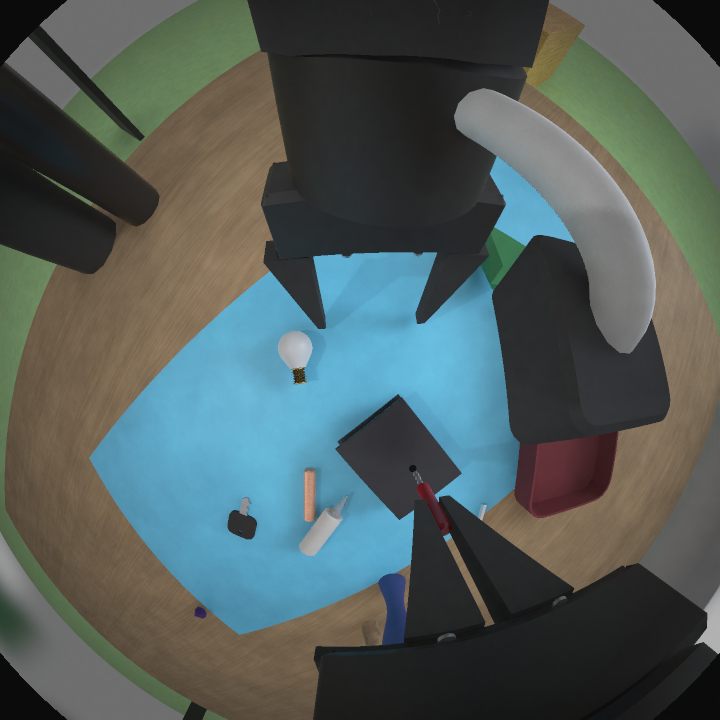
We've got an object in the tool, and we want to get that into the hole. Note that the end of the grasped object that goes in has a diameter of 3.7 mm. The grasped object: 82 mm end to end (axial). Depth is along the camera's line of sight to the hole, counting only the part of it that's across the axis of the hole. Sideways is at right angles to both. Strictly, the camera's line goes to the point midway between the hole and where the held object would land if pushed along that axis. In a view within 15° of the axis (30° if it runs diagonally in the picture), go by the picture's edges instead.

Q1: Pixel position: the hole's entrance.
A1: (412, 468)

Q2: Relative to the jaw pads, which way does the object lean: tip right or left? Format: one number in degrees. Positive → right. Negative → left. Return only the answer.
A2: 0

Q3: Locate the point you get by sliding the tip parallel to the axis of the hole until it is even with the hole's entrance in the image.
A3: (412, 467)

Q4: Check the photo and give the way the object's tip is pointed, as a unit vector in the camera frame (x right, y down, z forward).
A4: [0.00, 0.01, 1.00]

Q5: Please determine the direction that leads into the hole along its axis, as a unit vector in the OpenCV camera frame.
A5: [0.00, 0.01, 1.00]

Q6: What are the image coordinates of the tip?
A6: (414, 471)

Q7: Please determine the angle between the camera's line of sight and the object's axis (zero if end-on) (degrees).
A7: 24

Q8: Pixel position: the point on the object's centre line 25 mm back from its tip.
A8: (421, 484)

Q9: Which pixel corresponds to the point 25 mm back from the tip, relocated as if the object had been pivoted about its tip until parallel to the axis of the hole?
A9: (421, 484)
